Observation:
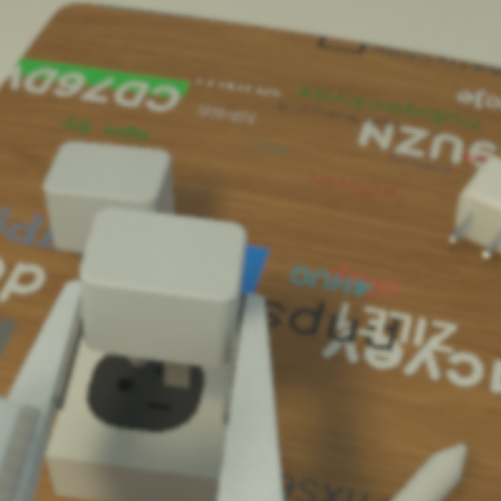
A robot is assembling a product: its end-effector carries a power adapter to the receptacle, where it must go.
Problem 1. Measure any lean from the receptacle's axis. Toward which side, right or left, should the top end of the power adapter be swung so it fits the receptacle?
left
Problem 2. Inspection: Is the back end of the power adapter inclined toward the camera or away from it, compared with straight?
The back end is inclined 3° toward the camera.
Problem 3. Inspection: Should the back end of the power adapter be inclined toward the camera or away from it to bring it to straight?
The back end should be inclined 3° away from the camera.
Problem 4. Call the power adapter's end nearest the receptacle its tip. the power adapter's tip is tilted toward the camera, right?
no
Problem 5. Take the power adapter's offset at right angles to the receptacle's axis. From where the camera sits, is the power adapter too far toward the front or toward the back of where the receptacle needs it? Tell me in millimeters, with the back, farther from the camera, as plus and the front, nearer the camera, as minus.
-9.9 mm
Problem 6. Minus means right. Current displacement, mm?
-4.9 mm
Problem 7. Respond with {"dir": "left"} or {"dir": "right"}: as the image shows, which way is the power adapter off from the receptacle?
{"dir": "right"}
